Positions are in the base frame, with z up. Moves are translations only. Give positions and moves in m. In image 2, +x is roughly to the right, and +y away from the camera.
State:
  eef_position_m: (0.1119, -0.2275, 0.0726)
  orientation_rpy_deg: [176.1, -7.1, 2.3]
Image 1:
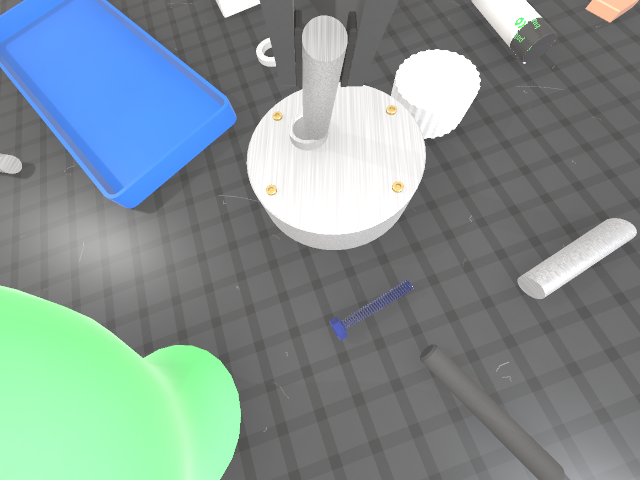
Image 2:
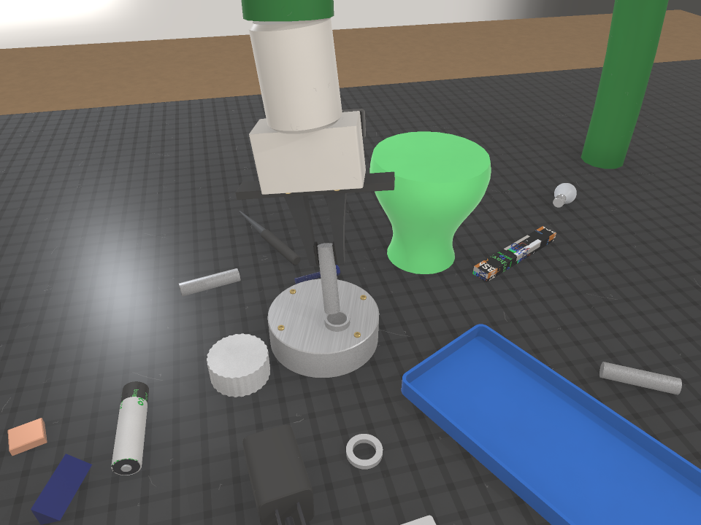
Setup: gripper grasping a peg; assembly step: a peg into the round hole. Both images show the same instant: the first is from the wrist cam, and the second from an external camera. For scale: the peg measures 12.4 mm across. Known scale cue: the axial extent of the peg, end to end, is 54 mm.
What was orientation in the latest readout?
[176.1, -7.1, 2.3]
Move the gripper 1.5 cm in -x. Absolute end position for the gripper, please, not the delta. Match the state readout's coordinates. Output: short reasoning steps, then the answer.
Now at (0.1119, -0.2275, 0.0726)
Move by (-0.0150, 0.0000, 0.0000)
x: 0.1119 - 0.0150 = 0.0969
y: -0.2275 + 0.0000 = -0.2275
z: 0.0726 + 0.0000 = 0.0726
Answer: (0.0969, -0.2275, 0.0726)
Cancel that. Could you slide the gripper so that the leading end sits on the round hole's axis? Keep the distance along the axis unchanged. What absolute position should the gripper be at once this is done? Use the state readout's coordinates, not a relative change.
(0.1163, -0.2311, 0.0726)
